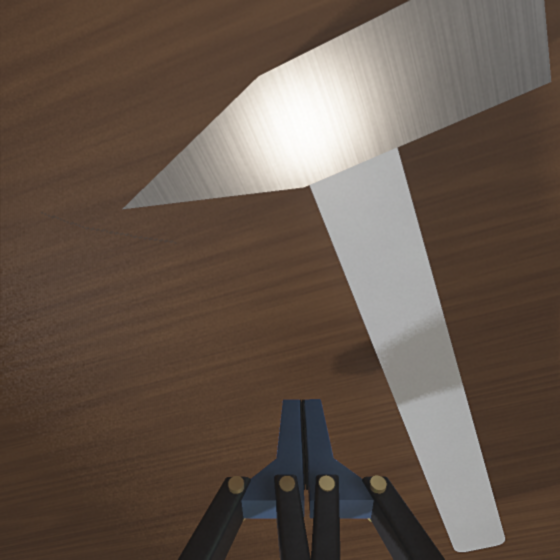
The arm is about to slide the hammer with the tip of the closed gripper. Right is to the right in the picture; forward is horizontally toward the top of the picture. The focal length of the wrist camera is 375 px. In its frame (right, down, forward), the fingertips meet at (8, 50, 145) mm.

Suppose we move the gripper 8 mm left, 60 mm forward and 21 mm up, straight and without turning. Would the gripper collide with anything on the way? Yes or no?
No

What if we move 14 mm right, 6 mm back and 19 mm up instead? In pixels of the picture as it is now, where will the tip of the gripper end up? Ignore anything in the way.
(344, 464)

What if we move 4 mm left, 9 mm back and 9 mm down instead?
(290, 407)

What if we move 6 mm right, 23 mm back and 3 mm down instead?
(313, 441)

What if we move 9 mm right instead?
(324, 408)
